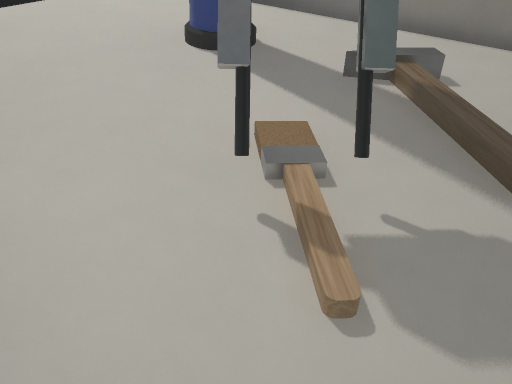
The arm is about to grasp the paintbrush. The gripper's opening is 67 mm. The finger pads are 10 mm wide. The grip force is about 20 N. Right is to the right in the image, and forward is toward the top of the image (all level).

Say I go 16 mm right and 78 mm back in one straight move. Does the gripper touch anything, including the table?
No
